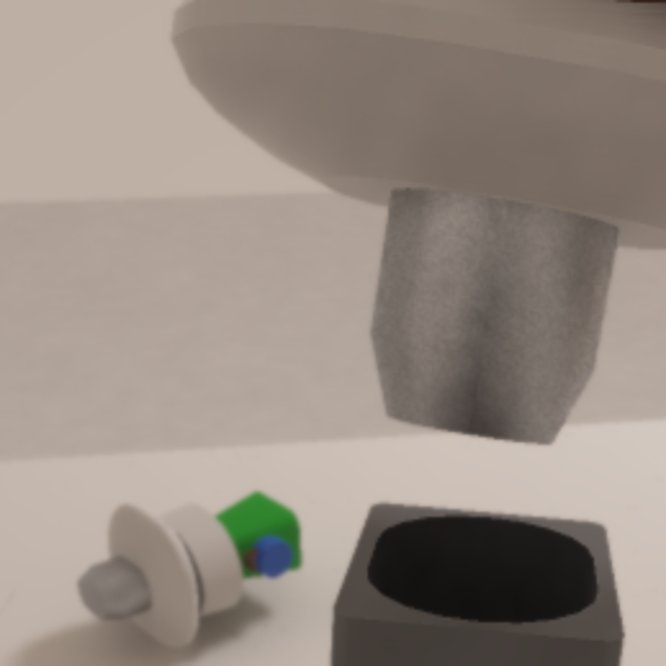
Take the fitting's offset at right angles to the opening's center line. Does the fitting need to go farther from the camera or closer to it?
Closer to the camera, by 6 mm.
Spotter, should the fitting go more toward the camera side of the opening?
Yes
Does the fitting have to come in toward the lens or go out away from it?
in
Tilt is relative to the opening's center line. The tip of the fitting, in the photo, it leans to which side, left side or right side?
left
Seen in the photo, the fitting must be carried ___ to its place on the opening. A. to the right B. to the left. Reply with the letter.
A
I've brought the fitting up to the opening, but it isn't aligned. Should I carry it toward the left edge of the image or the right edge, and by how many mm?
The right edge, 2 mm
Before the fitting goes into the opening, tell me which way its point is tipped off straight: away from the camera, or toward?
Toward
